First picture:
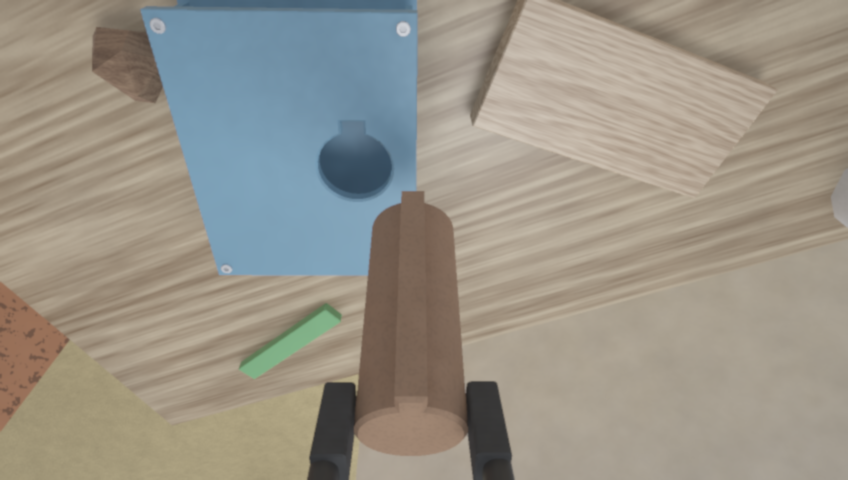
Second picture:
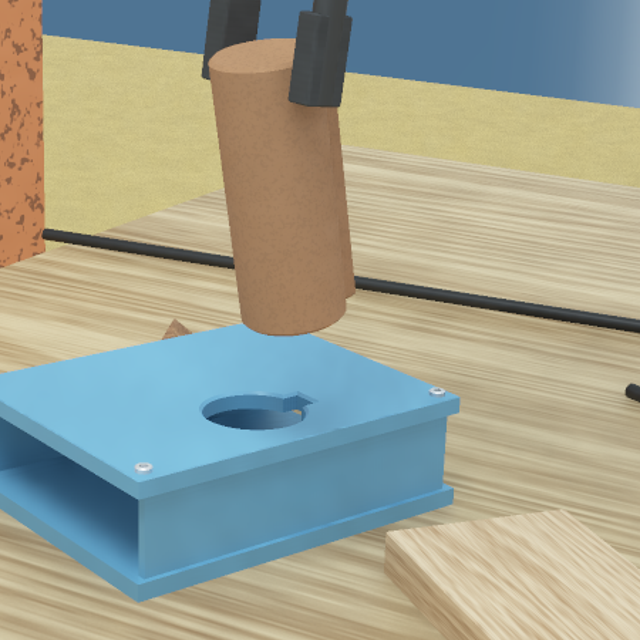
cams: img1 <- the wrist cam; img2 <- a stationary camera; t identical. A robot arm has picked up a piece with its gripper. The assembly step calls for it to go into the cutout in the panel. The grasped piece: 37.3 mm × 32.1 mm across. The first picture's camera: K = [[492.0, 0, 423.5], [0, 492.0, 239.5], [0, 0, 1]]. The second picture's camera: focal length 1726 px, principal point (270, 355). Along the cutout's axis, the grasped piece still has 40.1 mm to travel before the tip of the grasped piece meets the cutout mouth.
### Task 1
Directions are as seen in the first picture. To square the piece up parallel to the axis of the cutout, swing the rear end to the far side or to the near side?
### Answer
Near side

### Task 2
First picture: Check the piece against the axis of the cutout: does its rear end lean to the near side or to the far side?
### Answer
Far side

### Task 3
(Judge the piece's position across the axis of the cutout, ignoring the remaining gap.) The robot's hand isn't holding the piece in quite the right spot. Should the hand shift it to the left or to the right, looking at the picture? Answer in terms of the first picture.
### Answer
It should shift it to the left.

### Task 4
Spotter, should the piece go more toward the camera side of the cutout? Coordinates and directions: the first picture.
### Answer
Yes

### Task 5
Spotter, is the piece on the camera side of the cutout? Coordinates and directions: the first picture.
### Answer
No
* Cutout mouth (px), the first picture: (354, 168)
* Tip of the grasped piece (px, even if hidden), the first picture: (412, 230)
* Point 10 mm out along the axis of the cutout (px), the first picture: (352, 179)
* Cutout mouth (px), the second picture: (253, 409)
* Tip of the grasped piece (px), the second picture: (294, 315)
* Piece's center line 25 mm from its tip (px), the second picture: (285, 239)
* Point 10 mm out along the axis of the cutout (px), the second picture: (254, 380)
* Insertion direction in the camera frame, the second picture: [-0.03, 0.95, 0.32]
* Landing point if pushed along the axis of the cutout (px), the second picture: (289, 438)
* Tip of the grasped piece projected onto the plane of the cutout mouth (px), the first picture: (413, 180)

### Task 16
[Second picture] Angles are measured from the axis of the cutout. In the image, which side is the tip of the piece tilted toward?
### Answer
Right

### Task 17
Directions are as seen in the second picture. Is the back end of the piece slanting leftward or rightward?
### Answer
It slants leftward.
